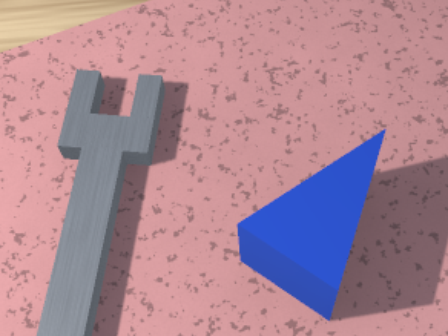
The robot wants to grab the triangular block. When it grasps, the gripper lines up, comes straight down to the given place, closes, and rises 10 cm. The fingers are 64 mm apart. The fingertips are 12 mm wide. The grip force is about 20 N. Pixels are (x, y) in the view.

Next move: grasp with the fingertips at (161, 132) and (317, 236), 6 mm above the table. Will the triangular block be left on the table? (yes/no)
yes
